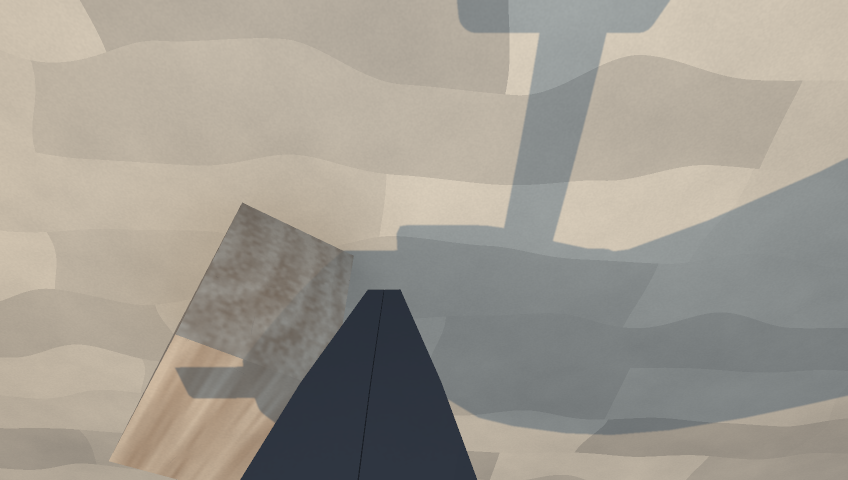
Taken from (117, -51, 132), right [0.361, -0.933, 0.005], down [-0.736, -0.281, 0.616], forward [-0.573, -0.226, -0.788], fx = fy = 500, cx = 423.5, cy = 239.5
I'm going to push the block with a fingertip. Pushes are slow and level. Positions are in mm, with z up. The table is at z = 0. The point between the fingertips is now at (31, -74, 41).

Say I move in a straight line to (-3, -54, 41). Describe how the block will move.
It slides along with almost no turn.

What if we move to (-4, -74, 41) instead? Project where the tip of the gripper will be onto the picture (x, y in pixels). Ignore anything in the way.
(346, 377)

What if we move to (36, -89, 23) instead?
(443, 253)
